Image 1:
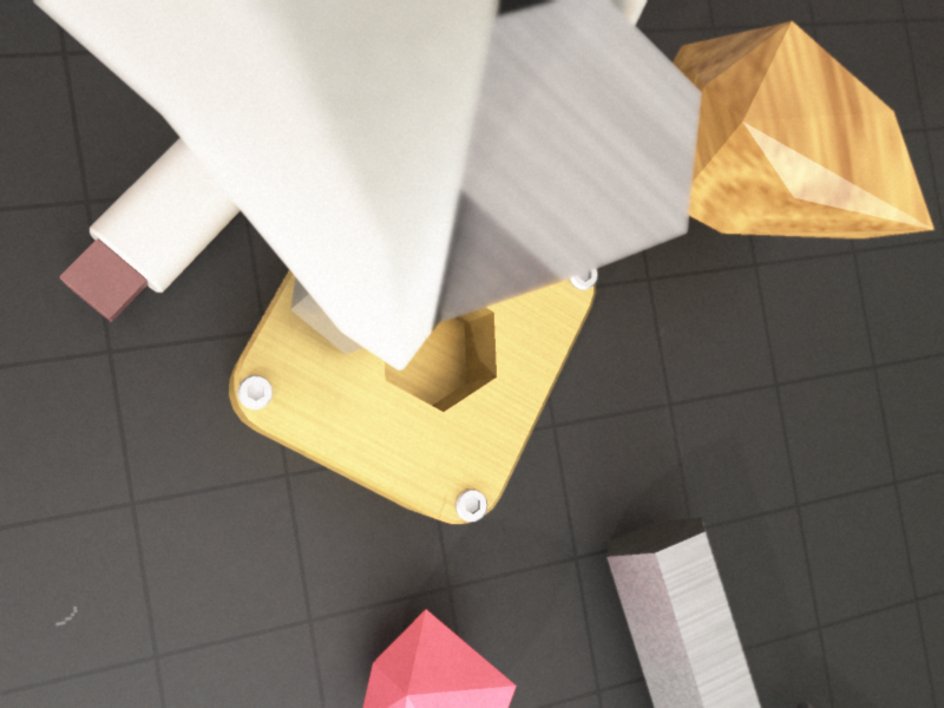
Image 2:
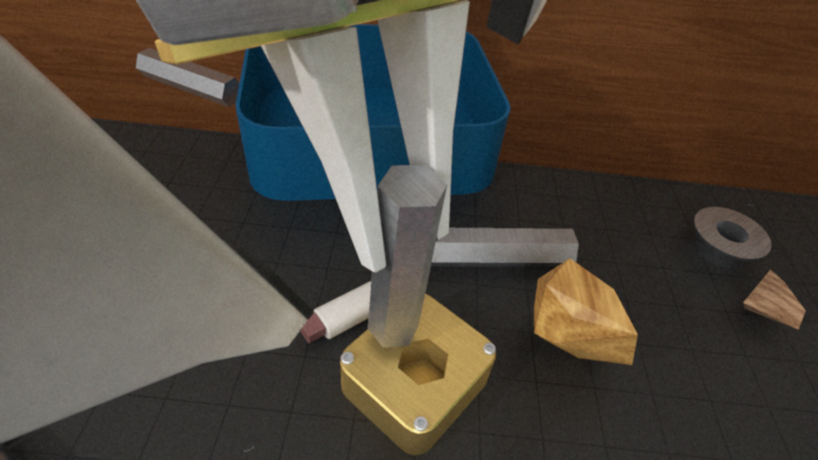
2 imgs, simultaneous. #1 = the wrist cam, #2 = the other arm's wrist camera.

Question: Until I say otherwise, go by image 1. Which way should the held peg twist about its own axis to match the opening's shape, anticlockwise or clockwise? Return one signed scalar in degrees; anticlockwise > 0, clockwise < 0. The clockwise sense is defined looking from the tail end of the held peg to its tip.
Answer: 10

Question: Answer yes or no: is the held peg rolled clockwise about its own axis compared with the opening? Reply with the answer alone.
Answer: Yes

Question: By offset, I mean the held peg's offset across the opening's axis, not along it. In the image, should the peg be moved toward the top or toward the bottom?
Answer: Bottom

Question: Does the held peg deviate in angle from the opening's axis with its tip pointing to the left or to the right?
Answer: Left

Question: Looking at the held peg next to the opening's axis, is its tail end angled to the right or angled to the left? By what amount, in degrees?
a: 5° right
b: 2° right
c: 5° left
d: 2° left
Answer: b

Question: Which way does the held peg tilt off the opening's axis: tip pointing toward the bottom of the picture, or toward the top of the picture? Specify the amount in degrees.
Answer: Up, 1°

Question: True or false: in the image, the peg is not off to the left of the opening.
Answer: False

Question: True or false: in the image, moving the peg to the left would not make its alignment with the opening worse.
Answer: False

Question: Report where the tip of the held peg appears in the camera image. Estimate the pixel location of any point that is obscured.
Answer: (355, 286)

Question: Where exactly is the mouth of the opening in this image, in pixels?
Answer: (440, 345)

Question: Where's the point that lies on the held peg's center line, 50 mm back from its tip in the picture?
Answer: (431, 234)

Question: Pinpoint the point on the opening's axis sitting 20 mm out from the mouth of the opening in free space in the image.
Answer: (470, 335)

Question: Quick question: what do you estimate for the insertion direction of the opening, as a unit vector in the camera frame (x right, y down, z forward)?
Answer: [-0.29, 0.08, 0.95]

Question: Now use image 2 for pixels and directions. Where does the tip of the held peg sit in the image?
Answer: (393, 326)

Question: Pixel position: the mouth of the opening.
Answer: (423, 360)

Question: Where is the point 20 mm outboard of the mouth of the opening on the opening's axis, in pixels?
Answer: (427, 338)

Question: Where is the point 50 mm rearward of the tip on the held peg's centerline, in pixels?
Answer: (402, 263)

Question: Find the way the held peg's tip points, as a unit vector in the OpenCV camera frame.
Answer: [-0.10, 0.68, 0.73]

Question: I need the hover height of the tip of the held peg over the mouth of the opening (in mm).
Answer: 7 mm

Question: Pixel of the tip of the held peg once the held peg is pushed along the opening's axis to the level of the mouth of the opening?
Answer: (392, 334)

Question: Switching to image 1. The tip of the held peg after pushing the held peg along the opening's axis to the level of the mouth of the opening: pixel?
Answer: (349, 292)
